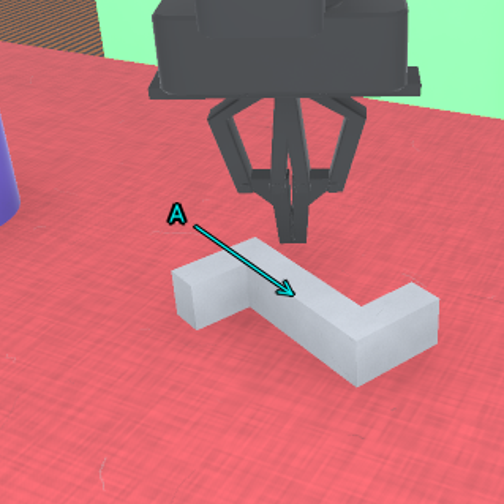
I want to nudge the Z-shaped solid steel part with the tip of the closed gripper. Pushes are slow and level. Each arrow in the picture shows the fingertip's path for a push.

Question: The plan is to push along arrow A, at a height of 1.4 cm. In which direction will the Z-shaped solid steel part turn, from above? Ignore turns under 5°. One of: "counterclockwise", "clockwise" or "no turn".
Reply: no turn

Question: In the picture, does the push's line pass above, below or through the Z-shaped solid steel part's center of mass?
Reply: Through it

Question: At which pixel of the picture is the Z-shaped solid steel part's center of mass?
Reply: [302, 306]

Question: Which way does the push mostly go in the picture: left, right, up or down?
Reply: right

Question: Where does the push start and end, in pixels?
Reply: From [195, 226] to [291, 294]
